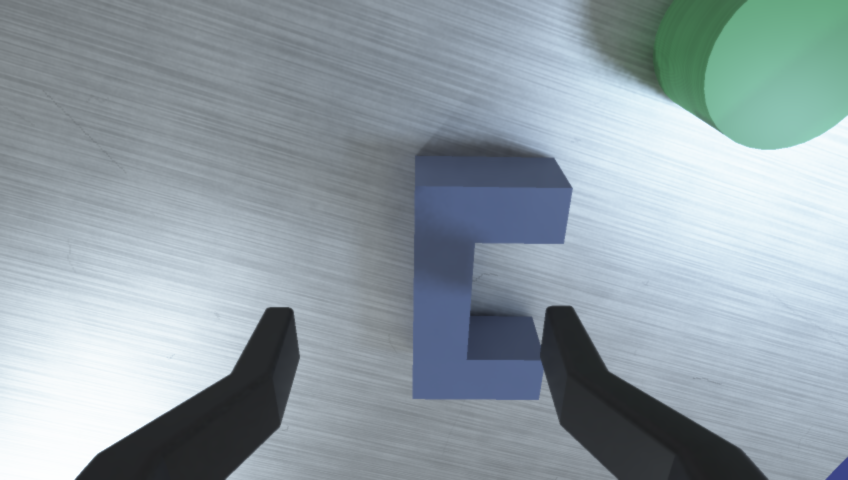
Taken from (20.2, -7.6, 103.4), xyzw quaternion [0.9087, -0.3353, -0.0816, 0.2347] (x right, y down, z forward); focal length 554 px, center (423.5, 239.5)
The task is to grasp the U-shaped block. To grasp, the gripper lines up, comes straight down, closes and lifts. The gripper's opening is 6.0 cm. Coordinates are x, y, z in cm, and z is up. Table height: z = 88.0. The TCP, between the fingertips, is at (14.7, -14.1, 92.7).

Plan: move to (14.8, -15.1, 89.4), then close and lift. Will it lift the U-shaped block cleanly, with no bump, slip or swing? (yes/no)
yes

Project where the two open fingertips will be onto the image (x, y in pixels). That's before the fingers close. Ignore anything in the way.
(343, 282) and (542, 281)

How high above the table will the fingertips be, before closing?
1.4 cm

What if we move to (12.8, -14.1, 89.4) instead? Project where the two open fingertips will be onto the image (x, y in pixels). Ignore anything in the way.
(274, 299) and (471, 298)

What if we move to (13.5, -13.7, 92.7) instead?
(249, 347) and (492, 346)

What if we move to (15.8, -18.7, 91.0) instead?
(447, 373) and (650, 371)

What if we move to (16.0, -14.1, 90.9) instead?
(343, 268) and (570, 267)

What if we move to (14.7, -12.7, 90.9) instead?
(269, 259) and (498, 258)
